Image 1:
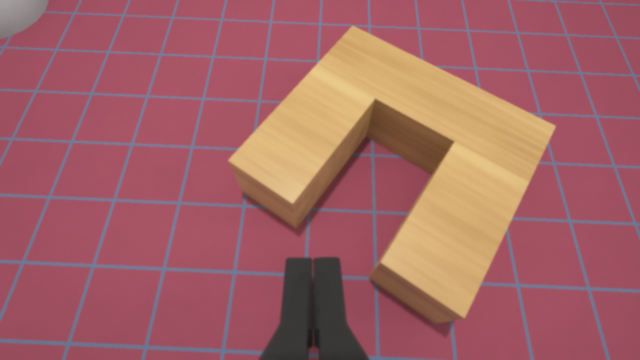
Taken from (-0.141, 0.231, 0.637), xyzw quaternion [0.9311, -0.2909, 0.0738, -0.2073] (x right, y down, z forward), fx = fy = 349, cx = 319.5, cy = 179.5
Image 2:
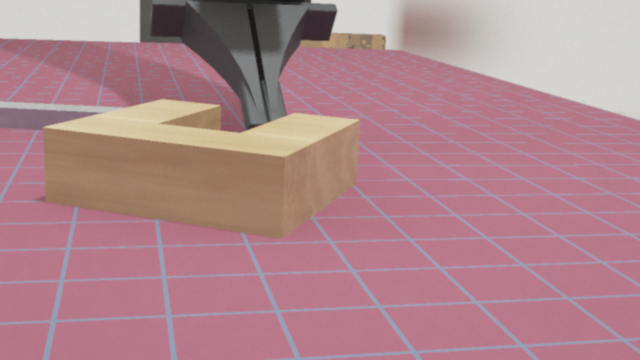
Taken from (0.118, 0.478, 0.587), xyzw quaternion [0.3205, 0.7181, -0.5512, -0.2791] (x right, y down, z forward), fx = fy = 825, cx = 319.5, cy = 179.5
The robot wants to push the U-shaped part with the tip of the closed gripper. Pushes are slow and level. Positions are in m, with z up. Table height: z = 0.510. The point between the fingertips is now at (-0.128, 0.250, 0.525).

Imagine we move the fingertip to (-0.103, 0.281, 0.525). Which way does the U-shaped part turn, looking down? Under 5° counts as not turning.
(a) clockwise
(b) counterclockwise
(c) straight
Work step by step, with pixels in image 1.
The push goes from (312, 266) to (320, 157).
In image 1, it goes mostly up.
The center of mass is at (395, 152).
The push's line passes left of the center of mass.
Pushing up, left of the center of mass, turns it clockwise.
Answer: a

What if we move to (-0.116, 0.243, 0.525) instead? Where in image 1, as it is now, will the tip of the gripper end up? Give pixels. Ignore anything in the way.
(355, 263)

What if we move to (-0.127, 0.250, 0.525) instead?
(316, 264)

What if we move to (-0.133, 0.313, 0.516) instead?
(212, 147)

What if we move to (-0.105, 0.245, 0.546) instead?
(391, 217)
